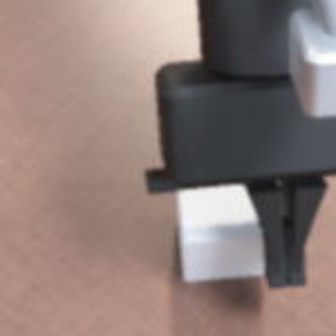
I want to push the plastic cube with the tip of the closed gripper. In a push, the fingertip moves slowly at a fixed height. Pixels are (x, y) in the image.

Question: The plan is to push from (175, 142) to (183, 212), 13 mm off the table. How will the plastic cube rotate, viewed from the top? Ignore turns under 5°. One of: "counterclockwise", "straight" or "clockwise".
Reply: counterclockwise
